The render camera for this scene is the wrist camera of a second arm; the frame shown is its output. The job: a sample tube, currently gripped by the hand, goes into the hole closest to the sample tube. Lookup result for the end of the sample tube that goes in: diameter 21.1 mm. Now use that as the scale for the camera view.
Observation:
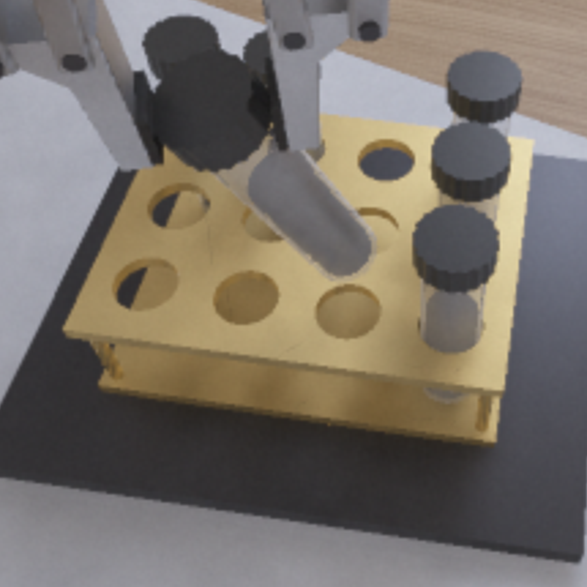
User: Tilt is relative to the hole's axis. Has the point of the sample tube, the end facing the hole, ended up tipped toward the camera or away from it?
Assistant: Away from it
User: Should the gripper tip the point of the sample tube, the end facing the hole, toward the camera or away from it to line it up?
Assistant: Toward the camera
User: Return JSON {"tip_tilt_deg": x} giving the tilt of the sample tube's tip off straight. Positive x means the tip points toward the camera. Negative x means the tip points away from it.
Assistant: {"tip_tilt_deg": -10}
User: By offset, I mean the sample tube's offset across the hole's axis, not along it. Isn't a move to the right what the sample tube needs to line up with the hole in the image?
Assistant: No
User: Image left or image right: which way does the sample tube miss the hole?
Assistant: Image right
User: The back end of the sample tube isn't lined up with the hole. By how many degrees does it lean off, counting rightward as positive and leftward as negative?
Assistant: -19°
